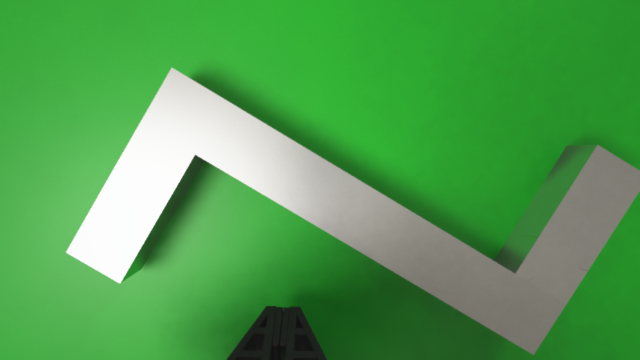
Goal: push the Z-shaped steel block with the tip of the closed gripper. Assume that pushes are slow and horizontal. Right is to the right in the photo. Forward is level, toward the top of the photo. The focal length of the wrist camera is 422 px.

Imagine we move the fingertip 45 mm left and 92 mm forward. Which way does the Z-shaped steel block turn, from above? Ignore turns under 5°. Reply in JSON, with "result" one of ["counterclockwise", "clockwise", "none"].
{"result": "clockwise"}
